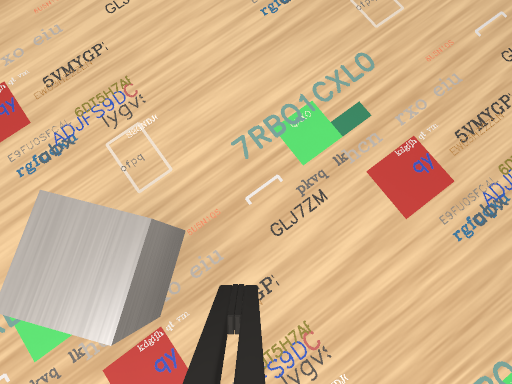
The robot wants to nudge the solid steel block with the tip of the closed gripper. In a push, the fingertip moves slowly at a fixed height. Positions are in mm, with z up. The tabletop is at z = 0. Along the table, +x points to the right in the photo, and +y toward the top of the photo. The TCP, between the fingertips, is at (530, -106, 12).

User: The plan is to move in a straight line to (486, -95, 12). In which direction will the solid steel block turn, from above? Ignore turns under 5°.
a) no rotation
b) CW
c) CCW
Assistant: a

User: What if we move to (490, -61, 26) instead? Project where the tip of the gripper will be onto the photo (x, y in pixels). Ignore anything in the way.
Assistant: (145, 186)

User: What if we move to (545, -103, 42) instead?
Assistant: (275, 291)

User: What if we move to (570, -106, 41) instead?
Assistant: (344, 300)

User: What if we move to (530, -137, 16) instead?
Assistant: (237, 369)
